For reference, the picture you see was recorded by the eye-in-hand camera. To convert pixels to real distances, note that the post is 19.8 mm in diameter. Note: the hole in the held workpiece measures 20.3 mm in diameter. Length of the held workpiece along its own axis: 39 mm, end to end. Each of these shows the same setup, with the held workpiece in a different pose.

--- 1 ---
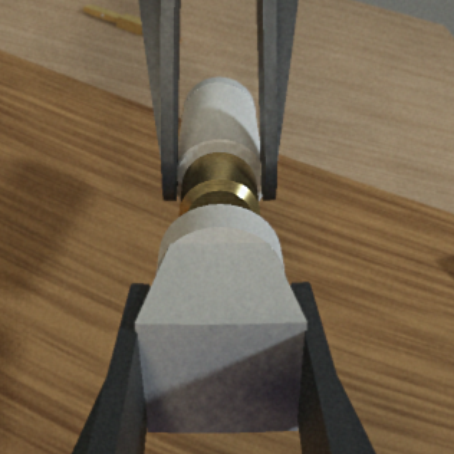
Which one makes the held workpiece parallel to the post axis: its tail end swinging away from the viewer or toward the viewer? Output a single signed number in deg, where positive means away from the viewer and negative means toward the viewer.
0.0
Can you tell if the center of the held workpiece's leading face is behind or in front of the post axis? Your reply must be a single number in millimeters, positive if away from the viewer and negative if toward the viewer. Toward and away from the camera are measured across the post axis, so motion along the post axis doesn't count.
0.0
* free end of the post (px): (219,219)
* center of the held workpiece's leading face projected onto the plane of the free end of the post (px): (219,219)

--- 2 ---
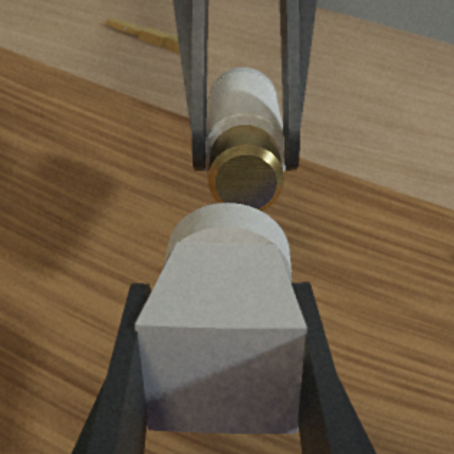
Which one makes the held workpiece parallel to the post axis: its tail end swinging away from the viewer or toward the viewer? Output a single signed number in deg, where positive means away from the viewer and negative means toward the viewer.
-4.2
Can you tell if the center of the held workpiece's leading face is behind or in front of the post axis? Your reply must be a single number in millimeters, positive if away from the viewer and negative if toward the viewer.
4.3
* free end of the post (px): (246,183)
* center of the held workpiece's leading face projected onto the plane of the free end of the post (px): (229,198)

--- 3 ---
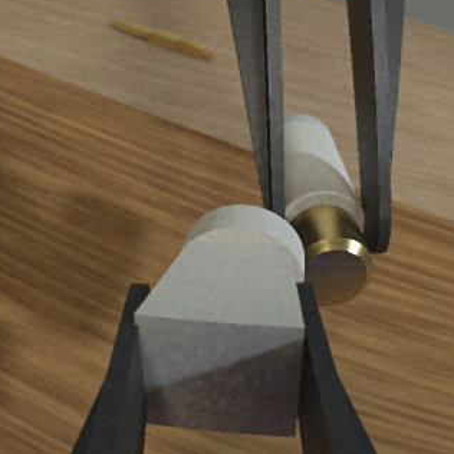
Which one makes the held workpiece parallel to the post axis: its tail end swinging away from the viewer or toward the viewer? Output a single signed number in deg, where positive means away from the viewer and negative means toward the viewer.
2.0
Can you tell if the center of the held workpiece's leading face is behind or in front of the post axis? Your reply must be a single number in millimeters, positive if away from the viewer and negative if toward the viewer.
-13.0
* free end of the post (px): (333,277)
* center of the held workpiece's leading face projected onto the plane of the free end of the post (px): (242,247)

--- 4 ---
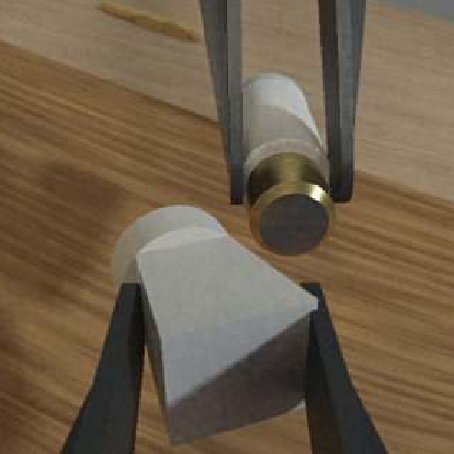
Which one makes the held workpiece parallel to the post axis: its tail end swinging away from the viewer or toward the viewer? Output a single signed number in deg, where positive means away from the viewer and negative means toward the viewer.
-1.4
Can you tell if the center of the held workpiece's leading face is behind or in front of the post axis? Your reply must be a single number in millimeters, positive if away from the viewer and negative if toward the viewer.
3.2
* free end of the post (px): (293,224)
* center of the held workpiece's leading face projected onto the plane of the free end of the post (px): (172,241)

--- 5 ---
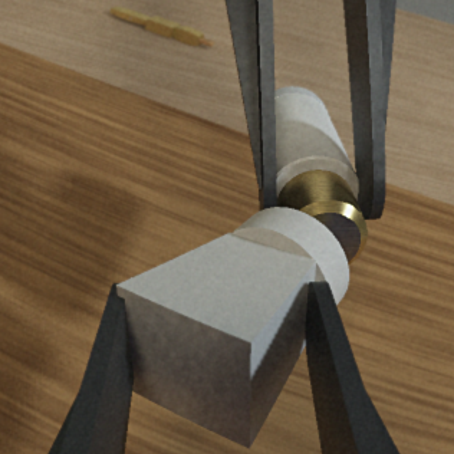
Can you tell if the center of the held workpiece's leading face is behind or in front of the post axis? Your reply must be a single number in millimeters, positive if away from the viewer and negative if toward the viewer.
-2.1
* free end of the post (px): (326,242)
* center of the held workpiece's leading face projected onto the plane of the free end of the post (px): (289,243)

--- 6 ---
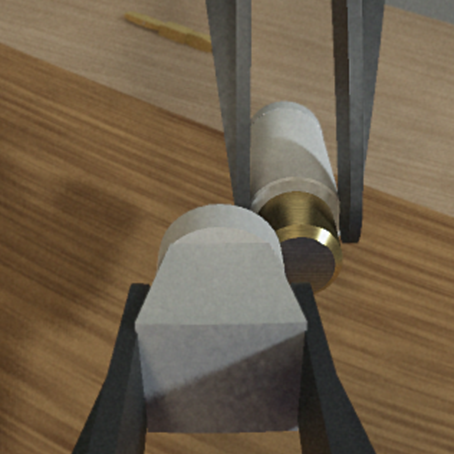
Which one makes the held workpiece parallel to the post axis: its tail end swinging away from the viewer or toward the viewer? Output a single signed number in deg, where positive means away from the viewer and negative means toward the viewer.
-0.2
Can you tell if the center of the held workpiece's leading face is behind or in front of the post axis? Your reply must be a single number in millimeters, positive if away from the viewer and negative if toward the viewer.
-3.9
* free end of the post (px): (299,267)
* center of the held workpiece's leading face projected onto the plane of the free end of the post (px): (220,254)

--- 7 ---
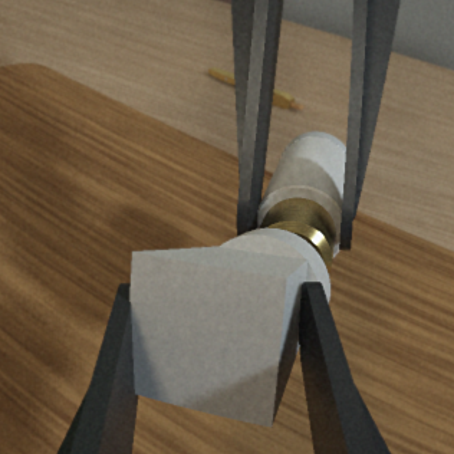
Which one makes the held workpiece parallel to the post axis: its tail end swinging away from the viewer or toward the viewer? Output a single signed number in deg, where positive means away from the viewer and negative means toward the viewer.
11.5
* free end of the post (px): (290,262)
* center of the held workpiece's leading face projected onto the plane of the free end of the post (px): (279,261)
